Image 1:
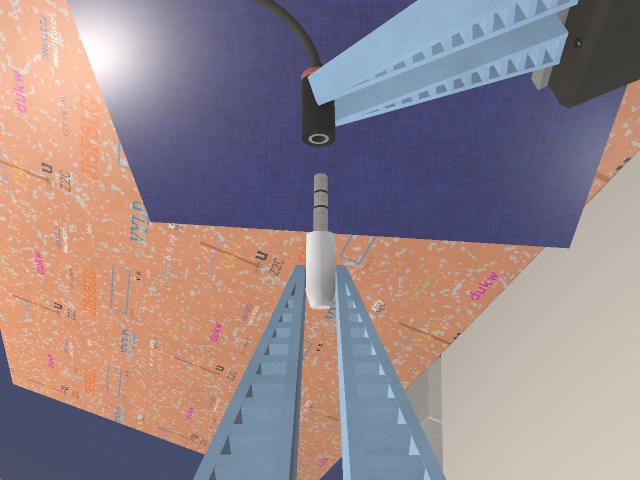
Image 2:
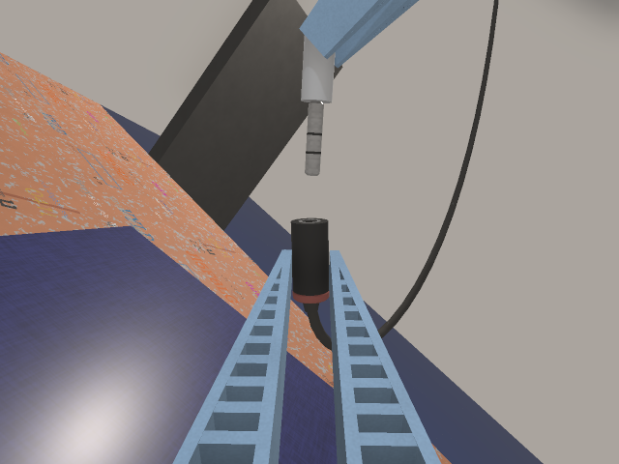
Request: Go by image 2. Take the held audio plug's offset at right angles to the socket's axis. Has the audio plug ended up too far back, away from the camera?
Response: No
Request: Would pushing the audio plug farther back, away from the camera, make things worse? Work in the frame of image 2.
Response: No
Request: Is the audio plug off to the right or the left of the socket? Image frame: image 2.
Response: It's off to the right.
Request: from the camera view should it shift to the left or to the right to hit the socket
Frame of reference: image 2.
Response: to the left
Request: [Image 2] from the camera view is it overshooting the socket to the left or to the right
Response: to the right
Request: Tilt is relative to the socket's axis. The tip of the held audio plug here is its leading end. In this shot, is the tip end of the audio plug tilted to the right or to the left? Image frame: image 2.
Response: It's tilted to the left.
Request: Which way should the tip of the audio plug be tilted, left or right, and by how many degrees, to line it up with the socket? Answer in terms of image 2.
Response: Right, 4 degrees
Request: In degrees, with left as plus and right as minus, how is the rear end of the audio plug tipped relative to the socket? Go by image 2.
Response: -4°
